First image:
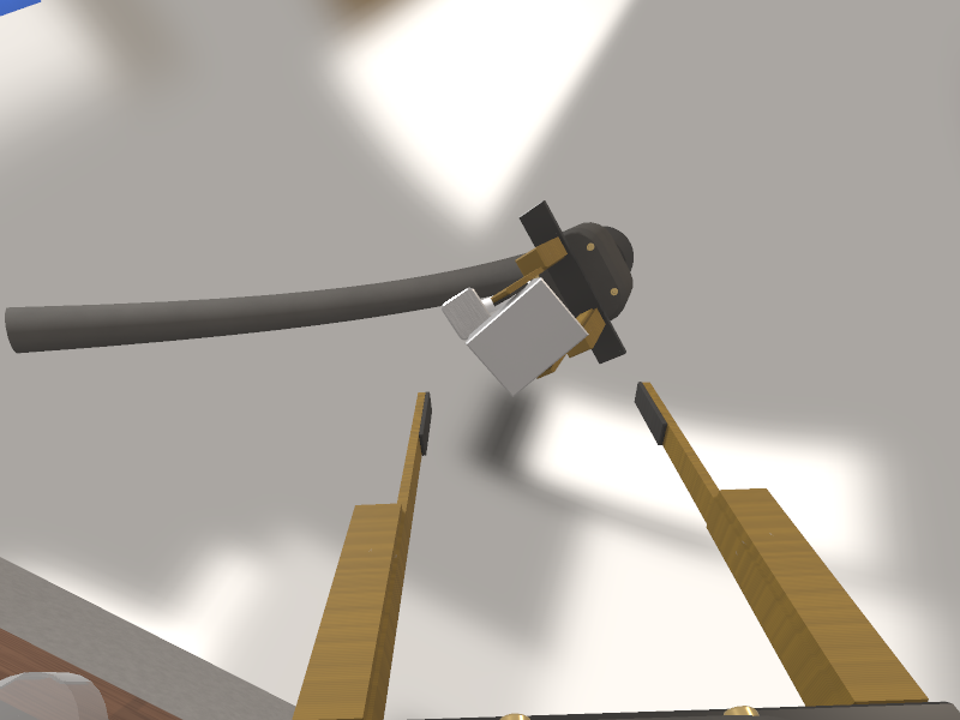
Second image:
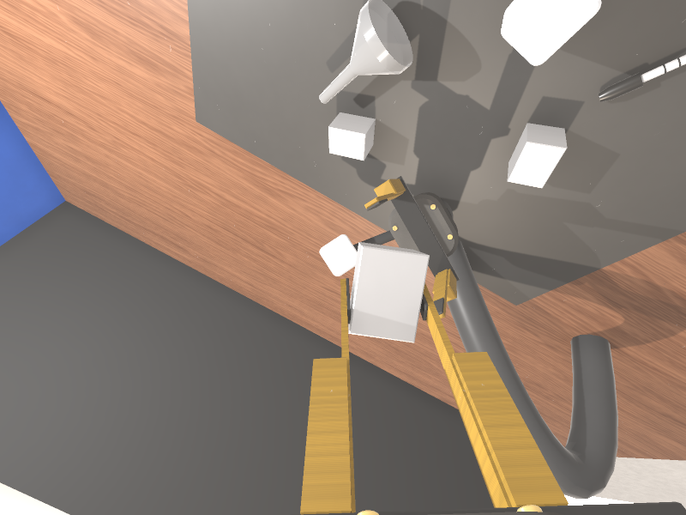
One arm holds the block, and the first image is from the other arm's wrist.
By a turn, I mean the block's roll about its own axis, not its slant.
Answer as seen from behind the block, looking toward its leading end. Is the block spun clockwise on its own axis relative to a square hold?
Yes
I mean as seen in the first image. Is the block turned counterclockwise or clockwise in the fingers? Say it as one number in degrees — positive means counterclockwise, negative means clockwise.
11
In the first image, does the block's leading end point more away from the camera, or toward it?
Toward
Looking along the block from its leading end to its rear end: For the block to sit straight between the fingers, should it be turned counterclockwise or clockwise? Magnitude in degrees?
11° clockwise
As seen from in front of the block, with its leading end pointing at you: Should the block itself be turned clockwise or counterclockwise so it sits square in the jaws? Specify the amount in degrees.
11° clockwise
